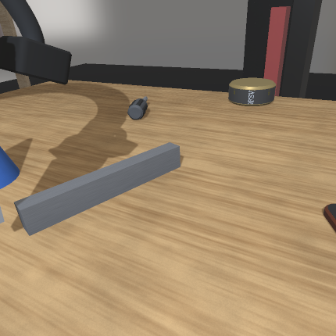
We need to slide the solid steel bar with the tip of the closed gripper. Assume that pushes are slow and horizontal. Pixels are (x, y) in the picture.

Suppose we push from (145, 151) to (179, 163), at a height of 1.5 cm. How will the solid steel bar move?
It slides, and turns clockwise by about 20° (seen from above).
